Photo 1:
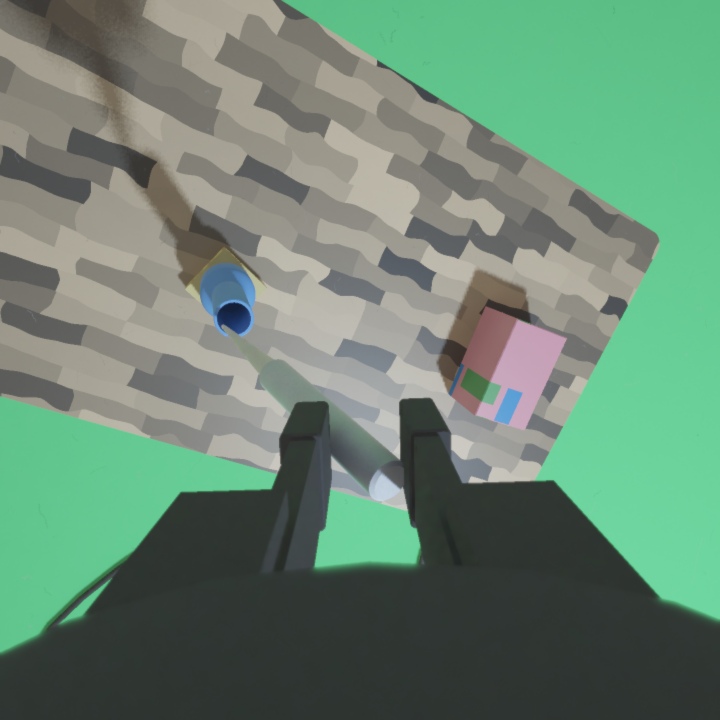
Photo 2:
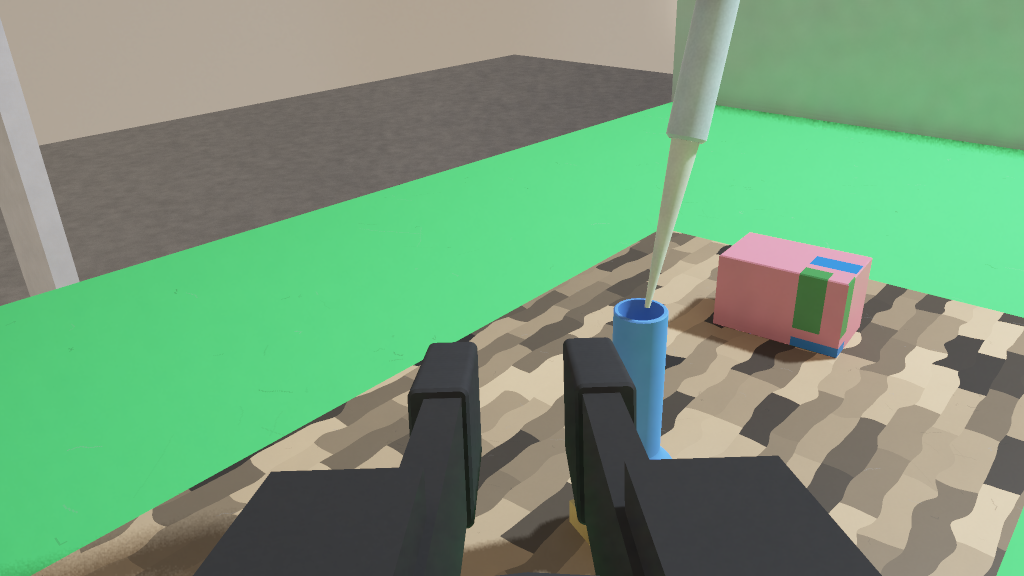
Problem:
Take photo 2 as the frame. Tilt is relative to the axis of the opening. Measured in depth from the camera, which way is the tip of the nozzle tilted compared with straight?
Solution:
Toward the camera

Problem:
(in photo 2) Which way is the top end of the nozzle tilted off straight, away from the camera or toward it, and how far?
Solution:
Away from the camera, 17 degrees

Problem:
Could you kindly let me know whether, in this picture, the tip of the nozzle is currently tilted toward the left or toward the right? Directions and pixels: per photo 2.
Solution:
The tip is tilted toward the left.

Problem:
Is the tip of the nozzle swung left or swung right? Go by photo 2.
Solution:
It's swung left.

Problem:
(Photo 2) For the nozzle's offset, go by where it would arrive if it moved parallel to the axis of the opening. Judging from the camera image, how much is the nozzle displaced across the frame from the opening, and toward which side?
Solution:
1.8 mm toward the right

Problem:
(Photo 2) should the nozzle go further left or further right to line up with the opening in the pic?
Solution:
further left

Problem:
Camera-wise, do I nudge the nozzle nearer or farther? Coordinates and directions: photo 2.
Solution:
farther

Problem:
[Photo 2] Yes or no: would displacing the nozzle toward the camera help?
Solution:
No

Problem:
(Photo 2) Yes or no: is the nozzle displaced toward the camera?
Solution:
Yes
